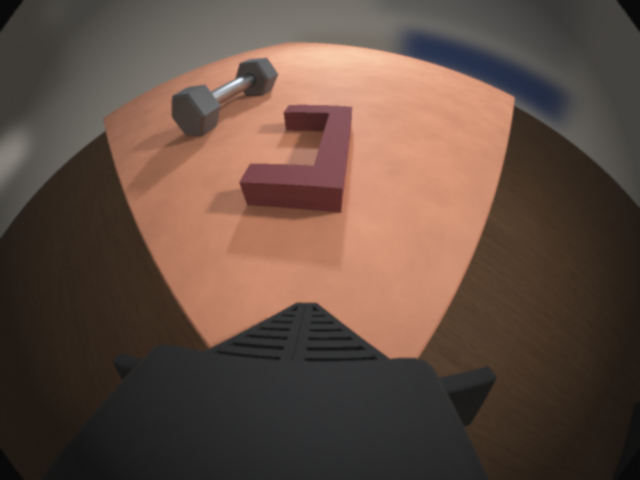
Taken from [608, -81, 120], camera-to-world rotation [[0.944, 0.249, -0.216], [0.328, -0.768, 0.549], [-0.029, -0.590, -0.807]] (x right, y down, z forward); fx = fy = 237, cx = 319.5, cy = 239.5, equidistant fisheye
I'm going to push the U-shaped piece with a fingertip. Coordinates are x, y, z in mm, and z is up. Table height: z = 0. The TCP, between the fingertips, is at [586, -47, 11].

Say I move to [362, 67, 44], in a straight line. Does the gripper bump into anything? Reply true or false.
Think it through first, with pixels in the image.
Path of the gripper's tip: [306, 306] to [156, 122]
Height above the table: 11 mm to 44 mm
Nothing is in the way.
Answer: false
